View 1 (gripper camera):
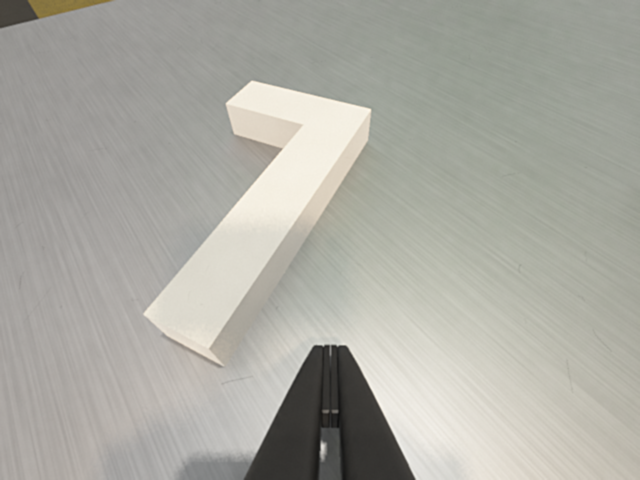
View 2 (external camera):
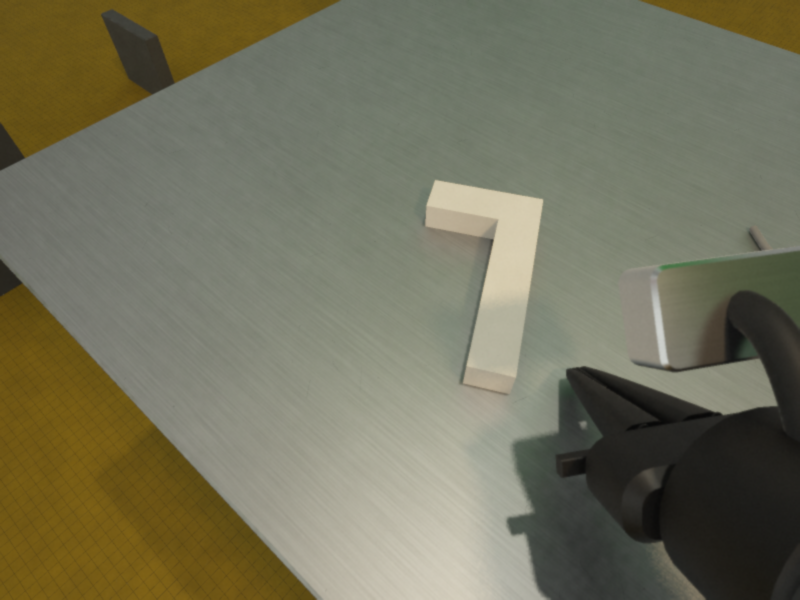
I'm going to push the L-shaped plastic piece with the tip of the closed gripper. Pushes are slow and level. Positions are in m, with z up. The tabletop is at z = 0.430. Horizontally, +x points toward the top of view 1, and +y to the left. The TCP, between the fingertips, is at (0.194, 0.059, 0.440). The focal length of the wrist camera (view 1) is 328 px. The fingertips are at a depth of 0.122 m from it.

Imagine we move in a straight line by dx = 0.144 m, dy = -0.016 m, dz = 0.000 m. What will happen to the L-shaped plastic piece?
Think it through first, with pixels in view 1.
The push goes from (330, 350) to (350, 123).
In view 1, it goes mostly up.
The center of mass is at (284, 176).
The push's line passes right of the center of mass.
Pushing up, right of the center of mass, turns it counterclockwise.
Answer: It slides, and turns counterclockwise by about 10° (seen from above).
